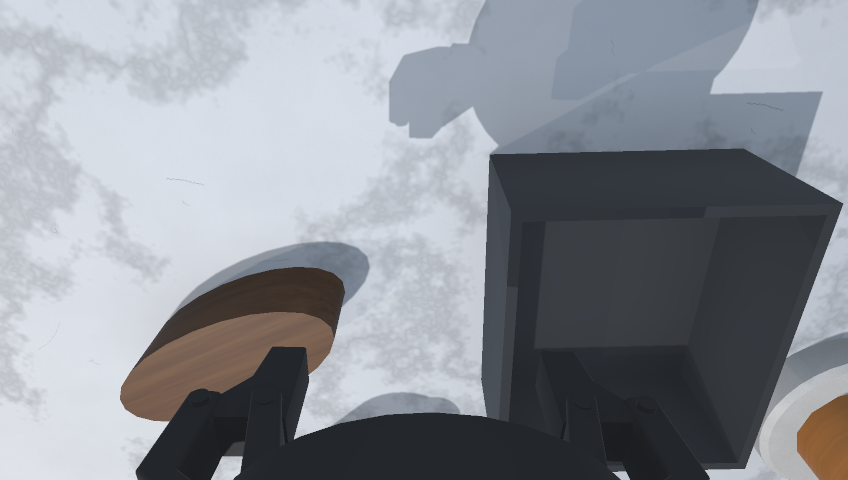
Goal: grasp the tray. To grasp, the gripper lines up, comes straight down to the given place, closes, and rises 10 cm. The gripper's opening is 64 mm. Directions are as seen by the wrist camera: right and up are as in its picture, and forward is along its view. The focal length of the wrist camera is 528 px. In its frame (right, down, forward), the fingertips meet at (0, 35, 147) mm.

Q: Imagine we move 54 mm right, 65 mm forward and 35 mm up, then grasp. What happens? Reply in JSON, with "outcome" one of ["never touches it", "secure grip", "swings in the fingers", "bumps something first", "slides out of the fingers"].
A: {"outcome": "secure grip"}

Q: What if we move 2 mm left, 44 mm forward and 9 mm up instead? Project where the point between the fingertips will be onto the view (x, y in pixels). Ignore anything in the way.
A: (418, 314)

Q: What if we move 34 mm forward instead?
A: (423, 343)
